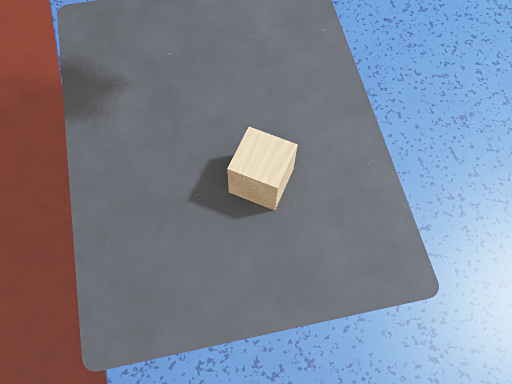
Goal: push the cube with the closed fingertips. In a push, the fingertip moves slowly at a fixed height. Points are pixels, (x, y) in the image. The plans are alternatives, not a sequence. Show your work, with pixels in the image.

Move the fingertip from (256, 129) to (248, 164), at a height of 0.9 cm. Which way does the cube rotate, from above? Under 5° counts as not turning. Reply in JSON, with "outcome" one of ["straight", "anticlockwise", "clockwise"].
Center of mass: (262, 169)
Looking along the push, its line passes 1.7 cm right of the center of mass.
Pushing on the right turns it counterclockwise.
Answer: {"outcome": "anticlockwise"}

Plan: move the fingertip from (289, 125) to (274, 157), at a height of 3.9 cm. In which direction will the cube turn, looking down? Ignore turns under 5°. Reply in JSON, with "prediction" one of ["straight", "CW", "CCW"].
Center of mass: (262, 169)
Looking along the push, its line passes 0.9 cm left of the center of mass.
Pushing on the left turns it clockwise.
Answer: {"prediction": "CW"}
